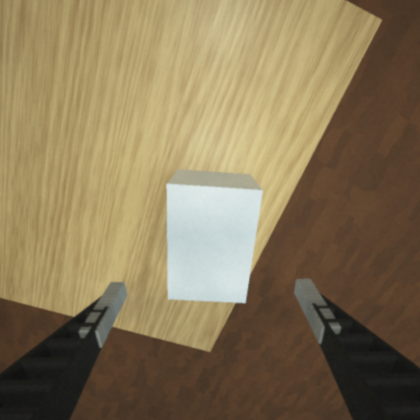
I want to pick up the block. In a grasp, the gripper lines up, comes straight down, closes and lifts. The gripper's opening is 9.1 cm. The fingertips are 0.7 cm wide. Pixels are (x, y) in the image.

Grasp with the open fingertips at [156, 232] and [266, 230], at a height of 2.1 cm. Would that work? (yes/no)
yes
